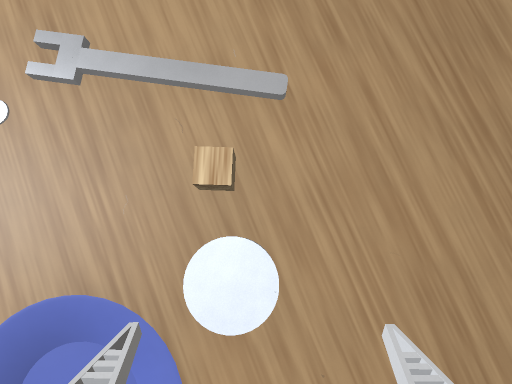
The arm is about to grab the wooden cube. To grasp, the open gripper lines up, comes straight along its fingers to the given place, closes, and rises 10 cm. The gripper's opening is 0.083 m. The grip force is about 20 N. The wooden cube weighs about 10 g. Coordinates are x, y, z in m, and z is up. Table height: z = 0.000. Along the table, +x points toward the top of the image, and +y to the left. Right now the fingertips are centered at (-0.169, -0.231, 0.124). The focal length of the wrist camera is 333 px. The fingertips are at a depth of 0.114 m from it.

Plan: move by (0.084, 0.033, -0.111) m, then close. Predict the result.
It's held firmly, and lifts cleanly.
